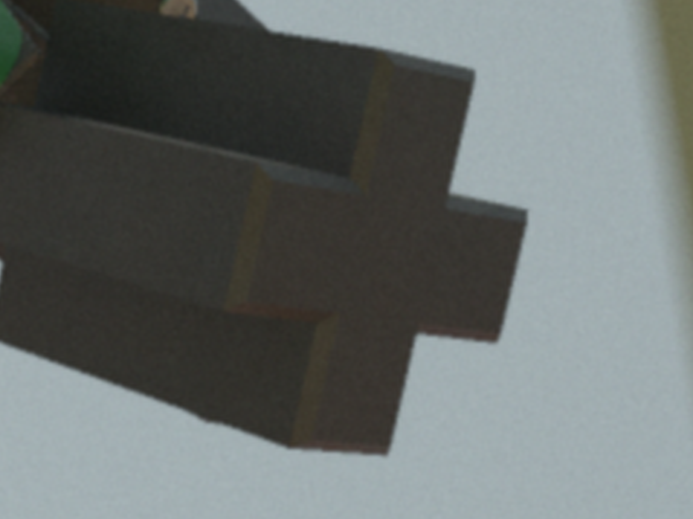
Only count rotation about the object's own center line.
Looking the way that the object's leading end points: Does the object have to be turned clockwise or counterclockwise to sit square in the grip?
Counterclockwise
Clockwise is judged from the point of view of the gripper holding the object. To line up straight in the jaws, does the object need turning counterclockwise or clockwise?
Counterclockwise
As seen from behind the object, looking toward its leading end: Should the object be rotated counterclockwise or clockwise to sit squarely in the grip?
Counterclockwise
